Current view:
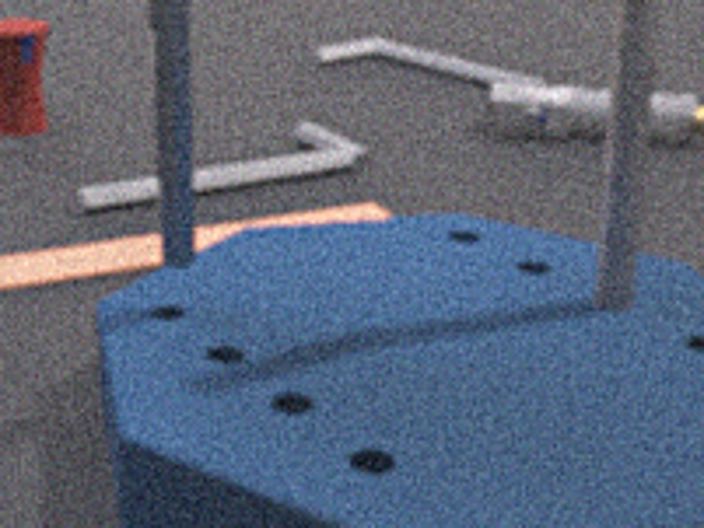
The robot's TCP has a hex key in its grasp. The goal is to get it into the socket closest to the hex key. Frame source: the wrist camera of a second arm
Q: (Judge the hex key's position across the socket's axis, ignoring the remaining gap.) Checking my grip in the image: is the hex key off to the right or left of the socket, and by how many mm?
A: Right, 2.0 mm
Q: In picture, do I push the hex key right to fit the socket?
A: No
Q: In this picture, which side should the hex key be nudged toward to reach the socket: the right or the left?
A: It should be nudged toward the left.
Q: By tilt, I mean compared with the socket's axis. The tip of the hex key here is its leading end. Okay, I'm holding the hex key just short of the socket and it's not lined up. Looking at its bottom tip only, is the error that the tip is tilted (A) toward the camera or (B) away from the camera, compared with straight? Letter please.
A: B
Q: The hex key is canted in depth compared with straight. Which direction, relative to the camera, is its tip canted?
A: Away from the camera
